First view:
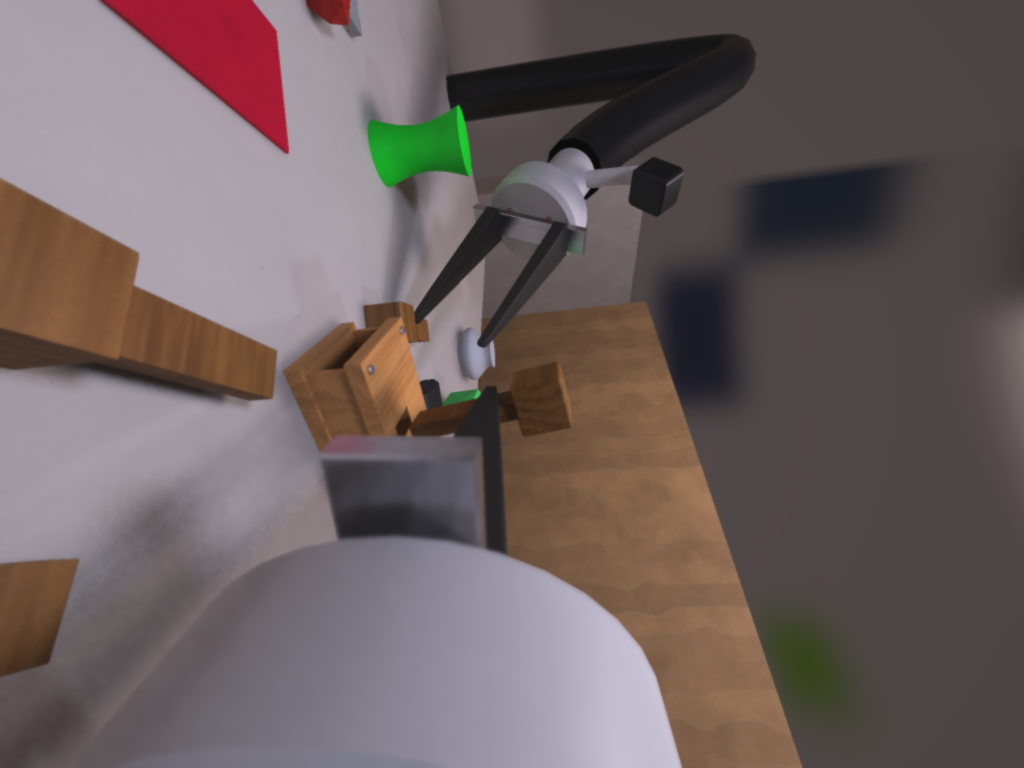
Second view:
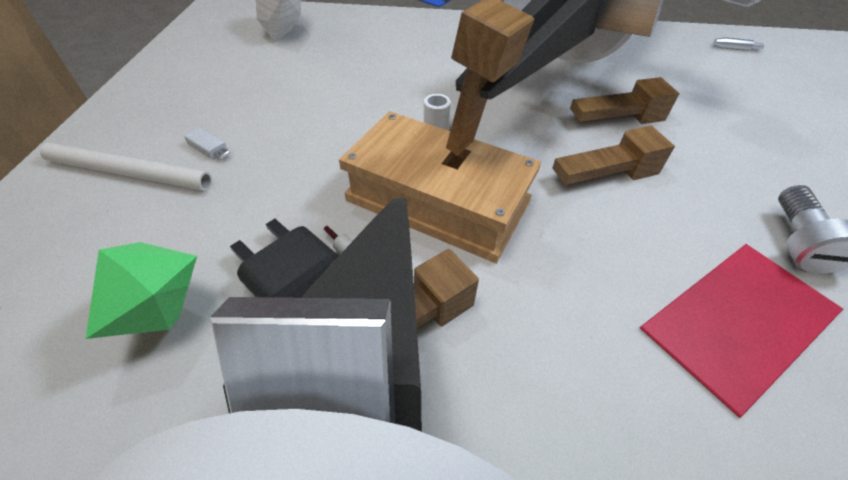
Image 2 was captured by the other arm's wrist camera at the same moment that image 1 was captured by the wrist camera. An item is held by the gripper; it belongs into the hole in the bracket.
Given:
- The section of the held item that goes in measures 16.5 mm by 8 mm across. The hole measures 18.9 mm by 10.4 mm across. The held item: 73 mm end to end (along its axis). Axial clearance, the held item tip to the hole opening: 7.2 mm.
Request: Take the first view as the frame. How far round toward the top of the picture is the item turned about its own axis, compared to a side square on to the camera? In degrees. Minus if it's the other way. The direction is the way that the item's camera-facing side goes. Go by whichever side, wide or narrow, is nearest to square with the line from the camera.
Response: -23
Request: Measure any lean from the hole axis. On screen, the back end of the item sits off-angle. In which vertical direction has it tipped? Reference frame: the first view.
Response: Up
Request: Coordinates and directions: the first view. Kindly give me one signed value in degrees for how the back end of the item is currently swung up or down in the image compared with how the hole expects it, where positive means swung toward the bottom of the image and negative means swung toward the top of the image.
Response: -8°
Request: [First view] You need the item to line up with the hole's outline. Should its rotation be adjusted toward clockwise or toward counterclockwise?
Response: It should be adjusted toward counterclockwise.
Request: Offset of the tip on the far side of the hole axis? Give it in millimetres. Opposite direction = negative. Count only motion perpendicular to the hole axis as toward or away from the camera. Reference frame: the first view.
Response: -2.1
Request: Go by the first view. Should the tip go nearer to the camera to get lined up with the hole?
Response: No
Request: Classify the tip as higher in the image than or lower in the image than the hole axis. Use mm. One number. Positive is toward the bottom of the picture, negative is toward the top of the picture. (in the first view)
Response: 1.2
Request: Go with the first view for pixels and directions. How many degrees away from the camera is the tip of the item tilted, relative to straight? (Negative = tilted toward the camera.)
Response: 5°
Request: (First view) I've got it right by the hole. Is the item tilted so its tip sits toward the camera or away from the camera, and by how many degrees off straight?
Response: Tip away from the camera, 5°
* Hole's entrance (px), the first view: [404, 424]
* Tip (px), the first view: [416, 426]
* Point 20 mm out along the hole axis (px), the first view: [443, 421]
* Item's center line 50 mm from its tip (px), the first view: [516, 403]
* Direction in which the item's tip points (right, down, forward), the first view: [-0.96, 0.22, 0.18]
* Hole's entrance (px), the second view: [456, 157]
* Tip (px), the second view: [459, 144]
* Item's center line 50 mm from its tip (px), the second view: [484, 63]
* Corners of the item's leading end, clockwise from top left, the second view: [445, 148], [461, 134], [473, 141], [457, 155]
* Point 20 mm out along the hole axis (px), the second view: [459, 127]
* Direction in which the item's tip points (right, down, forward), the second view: [-0.16, 0.58, 0.80]
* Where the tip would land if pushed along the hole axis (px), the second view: [458, 155]
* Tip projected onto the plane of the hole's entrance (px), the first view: [402, 427]
